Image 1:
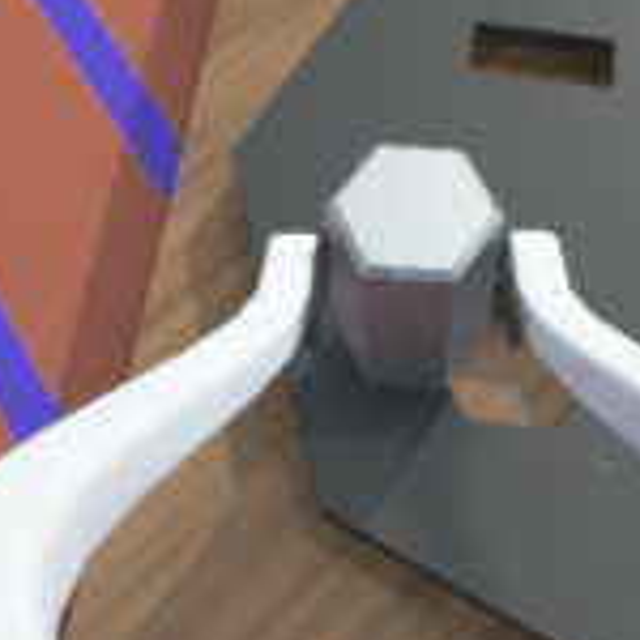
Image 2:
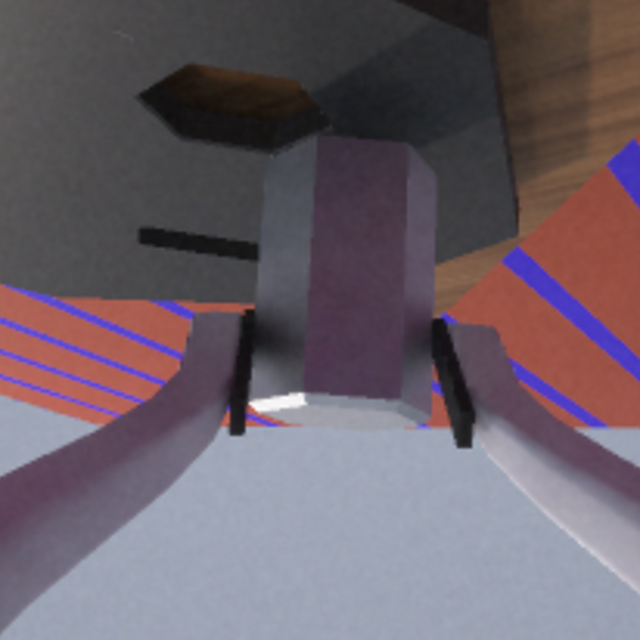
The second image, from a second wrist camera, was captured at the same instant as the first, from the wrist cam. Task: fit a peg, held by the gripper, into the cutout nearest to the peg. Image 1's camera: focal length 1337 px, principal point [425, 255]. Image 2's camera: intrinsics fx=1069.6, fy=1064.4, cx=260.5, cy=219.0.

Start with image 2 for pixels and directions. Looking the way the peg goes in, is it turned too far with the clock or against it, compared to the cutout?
Against it
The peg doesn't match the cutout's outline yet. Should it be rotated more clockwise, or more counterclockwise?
It should be rotated more clockwise.
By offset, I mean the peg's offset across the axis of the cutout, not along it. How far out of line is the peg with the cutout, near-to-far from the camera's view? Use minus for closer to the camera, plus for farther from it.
+1 mm
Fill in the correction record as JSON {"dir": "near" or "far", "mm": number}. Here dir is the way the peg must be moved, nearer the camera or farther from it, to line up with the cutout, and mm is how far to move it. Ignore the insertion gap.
{"dir": "near", "mm": 1}
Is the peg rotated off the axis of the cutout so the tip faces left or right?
Left
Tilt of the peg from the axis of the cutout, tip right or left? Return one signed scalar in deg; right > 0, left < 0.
-3
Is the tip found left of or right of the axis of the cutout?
Right
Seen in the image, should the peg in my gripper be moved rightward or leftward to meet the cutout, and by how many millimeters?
Leftward, 16 mm
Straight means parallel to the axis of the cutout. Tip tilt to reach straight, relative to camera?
2° away from the camera.
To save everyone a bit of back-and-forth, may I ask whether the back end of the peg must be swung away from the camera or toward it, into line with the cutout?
Toward
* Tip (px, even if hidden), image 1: [411, 327]
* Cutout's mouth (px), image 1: [515, 353]
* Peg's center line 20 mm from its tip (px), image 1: [412, 262]
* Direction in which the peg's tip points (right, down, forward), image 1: [-0.02, 0.49, 0.87]
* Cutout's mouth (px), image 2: [235, 112]
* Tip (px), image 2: [352, 159]
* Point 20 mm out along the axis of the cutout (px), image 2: [215, 253]
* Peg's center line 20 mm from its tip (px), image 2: [345, 305]
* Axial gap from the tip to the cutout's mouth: 4 mm
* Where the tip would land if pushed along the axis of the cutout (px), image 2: [354, 131]
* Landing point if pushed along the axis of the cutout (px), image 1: [409, 339]
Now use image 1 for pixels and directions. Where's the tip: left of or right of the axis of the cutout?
Left
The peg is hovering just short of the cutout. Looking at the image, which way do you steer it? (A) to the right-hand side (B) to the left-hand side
A
